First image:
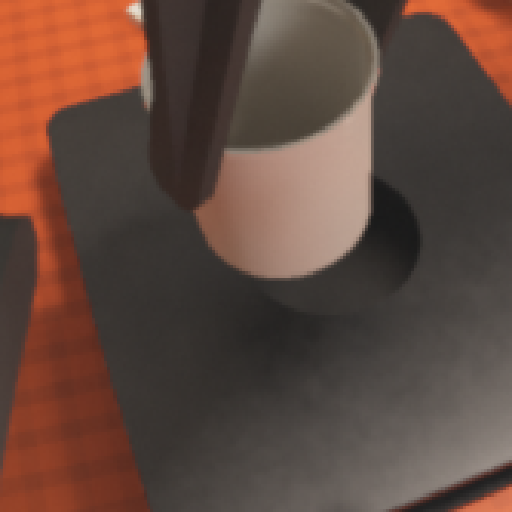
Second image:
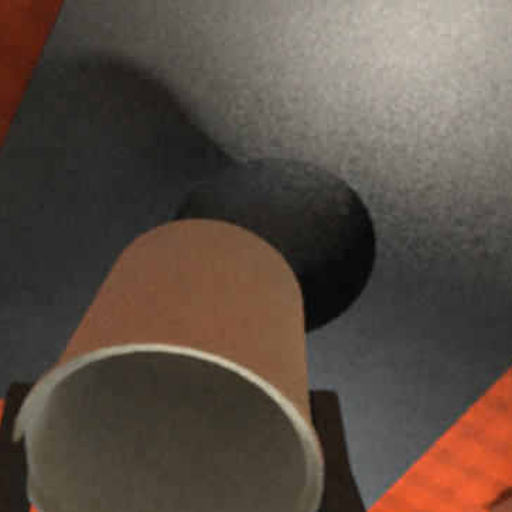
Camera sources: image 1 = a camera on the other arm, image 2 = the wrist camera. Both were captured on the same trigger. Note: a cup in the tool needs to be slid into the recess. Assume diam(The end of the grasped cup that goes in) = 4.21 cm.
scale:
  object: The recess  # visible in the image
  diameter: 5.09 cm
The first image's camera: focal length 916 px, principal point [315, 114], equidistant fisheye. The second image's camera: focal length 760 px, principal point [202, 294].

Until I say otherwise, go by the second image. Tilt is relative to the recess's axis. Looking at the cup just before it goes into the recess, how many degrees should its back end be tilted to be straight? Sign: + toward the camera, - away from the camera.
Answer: -2°
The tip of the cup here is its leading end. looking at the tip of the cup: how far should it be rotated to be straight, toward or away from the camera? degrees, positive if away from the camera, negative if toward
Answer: -2°
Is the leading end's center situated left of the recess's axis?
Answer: yes
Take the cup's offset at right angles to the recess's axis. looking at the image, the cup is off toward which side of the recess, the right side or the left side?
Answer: the left side
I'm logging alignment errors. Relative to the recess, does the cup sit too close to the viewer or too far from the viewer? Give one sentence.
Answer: It sits too close to the viewer.
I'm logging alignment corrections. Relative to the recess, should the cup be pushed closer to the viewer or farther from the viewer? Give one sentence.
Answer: It should be pushed farther from the viewer.
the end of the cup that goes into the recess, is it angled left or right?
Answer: right
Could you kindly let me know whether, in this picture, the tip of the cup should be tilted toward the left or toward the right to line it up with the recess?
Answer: The tip should be tilted toward the left.
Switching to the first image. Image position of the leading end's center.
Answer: [284, 204]
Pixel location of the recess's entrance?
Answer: [329, 236]
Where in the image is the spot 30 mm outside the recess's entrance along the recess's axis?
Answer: [330, 164]
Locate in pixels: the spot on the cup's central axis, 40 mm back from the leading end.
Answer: [264, 93]
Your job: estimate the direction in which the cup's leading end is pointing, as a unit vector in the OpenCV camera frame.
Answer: [0.08, 0.66, 0.74]
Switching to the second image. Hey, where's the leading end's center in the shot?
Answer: [203, 308]
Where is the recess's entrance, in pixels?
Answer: [271, 255]
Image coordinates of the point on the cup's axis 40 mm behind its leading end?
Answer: [174, 432]
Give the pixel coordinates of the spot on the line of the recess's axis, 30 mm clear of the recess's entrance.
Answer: [275, 325]
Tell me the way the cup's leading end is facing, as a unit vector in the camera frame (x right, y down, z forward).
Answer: [0.12, -0.50, 0.85]
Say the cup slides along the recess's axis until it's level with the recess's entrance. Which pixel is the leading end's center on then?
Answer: [208, 246]
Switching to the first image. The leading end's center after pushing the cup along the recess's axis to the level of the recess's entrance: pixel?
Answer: [287, 267]
